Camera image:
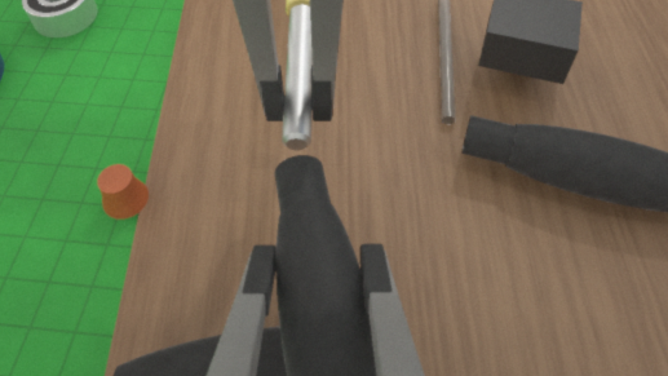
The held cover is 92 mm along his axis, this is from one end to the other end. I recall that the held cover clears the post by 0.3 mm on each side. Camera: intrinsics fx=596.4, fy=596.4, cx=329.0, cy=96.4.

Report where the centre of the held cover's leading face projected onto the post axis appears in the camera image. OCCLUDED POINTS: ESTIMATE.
(295, 166)

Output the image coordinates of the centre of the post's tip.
(296, 144)

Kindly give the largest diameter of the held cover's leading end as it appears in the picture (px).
49 px

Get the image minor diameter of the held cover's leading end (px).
30 px

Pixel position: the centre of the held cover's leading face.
(298, 170)

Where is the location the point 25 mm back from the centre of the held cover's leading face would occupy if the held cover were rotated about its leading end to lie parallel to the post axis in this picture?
(295, 238)

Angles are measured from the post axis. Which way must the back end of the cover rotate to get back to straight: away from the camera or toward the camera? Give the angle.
Away from the camera, 7.0°

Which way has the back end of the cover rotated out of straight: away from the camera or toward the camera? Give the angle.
Toward the camera, 7.0°

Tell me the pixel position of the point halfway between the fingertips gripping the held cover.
(318, 254)

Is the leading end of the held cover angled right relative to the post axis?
No

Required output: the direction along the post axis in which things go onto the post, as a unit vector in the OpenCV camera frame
[0.00, -0.78, 0.62]

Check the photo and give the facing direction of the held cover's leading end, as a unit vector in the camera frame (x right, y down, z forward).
[-0.18, -0.70, 0.69]

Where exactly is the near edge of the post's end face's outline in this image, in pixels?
(296, 138)

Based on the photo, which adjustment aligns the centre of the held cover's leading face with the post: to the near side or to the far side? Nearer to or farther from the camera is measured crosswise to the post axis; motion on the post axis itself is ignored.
Near side

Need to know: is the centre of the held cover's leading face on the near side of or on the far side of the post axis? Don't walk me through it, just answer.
Far side

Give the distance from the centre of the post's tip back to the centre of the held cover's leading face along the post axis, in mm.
9 mm
